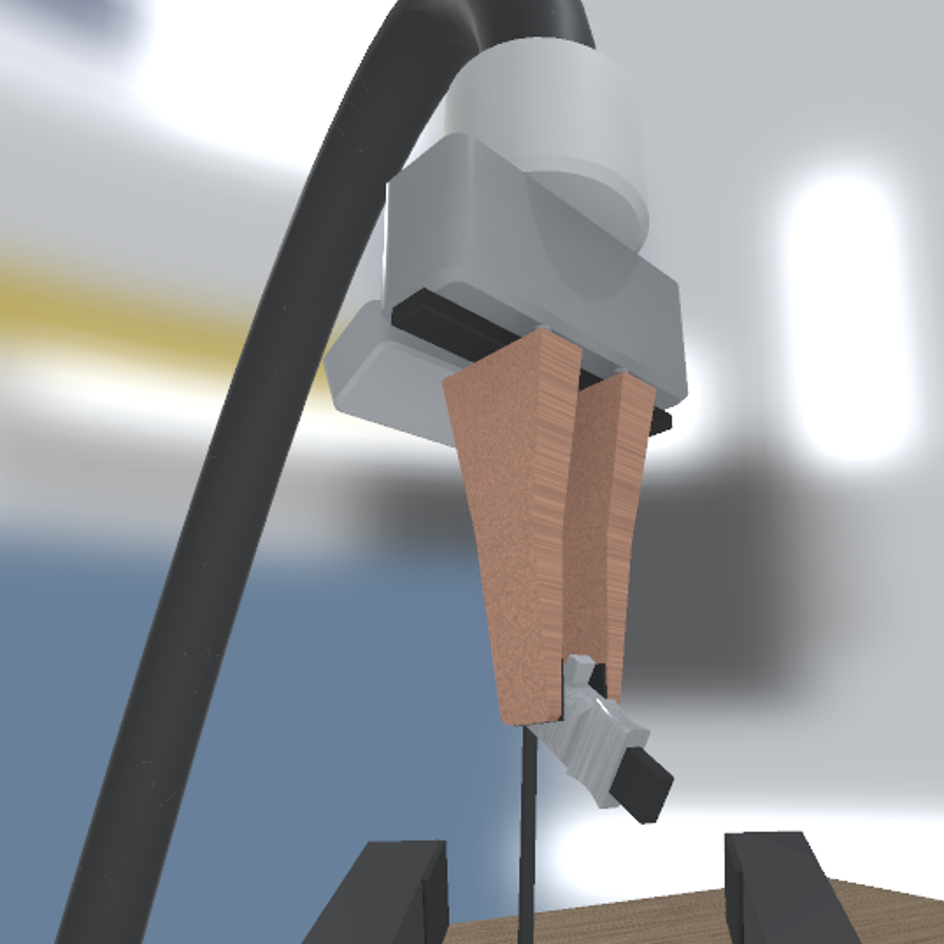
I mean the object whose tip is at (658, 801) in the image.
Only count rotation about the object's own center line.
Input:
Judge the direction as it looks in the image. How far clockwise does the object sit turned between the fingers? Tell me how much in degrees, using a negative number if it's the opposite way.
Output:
-5
